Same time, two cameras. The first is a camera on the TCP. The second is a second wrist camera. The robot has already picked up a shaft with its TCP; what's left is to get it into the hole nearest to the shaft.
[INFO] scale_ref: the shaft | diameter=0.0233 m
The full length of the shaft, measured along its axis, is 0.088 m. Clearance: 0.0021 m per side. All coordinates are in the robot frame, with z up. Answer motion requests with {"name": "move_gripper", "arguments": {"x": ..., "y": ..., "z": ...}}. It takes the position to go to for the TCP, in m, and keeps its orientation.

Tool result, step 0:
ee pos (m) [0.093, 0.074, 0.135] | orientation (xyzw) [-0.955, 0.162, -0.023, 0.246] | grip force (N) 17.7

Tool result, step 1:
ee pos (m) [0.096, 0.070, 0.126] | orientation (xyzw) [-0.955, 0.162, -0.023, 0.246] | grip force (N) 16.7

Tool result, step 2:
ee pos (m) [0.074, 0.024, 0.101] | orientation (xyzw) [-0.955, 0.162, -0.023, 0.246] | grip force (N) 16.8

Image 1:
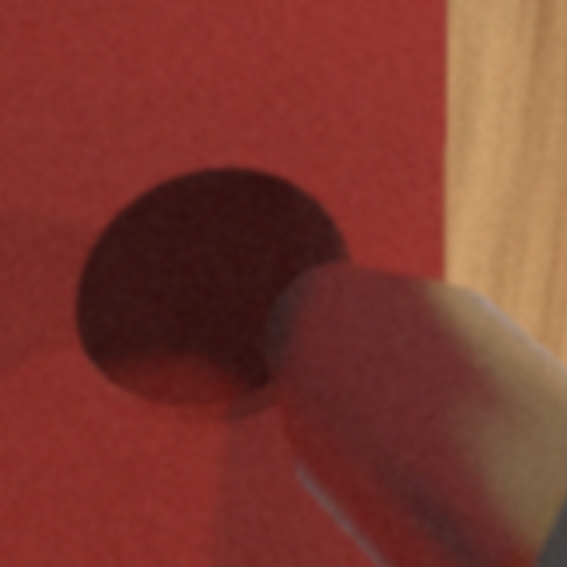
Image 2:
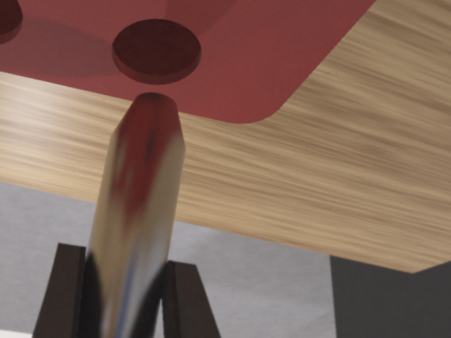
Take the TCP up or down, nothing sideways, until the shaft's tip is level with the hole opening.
{"name": "move_gripper", "arguments": {"x": 0.074, "y": 0.024, "z": 0.088}}
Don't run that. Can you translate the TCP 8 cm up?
{"name": "move_gripper", "arguments": {"x": 0.074, "y": 0.024, "z": 0.181}}
